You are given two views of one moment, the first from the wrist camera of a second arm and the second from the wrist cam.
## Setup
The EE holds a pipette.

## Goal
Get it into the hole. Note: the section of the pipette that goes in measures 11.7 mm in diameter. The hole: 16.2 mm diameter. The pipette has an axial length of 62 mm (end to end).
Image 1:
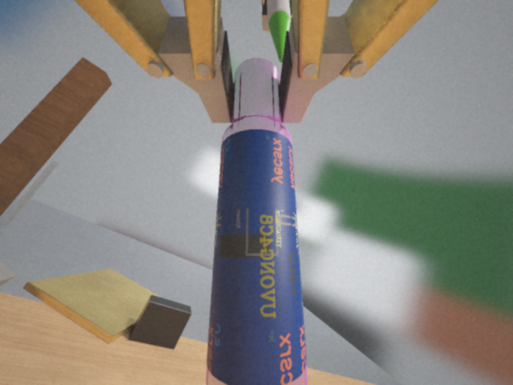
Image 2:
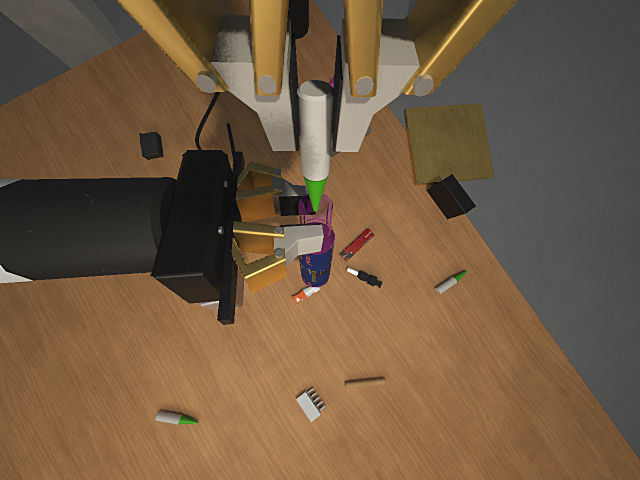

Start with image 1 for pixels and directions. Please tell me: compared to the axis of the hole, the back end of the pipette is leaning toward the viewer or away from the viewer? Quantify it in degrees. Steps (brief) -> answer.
Tip at [281, 60]
30 mm back along its center line: [279, 20]
If it were straight, that would be at [279, 20]
The difference has a component of 0.0 px away from the viewer
At about 2.18 px/mm, that's 0.0 / 2.18 = 0.0 mm
Its back end leans asin(0.0 / 30) = 0° that way
Answer: 0°
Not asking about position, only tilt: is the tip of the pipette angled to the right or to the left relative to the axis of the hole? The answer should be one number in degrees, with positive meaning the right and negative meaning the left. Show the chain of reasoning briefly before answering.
Tip at [281, 60]
30 mm back along its center line: [279, 20]
If it were straight, that would be at [279, 20]
The difference has a component of 0.4 px to the left
At about 1.85 px/mm, that's 0.4 / 1.85 = 0.2 mm
Its back end leans asin(0.2 / 30) = 0° that way
Answer: 0
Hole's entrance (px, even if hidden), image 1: [256, 79]
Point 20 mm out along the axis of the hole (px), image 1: [256, 50]
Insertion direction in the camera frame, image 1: [0.00, 0.95, -0.31]
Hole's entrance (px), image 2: [315, 204]
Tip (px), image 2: [315, 210]
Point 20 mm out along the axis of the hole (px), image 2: [315, 181]
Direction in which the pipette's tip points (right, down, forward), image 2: [-0.02, 0.52, 0.86]
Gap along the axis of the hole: 10.8 mm
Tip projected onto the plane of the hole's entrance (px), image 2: [315, 221]
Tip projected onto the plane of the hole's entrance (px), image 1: [282, 76]
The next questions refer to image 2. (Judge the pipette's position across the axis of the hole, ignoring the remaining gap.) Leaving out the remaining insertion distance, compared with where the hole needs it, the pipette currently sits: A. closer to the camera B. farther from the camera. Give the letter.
A
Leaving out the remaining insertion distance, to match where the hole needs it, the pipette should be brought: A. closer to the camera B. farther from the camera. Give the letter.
B
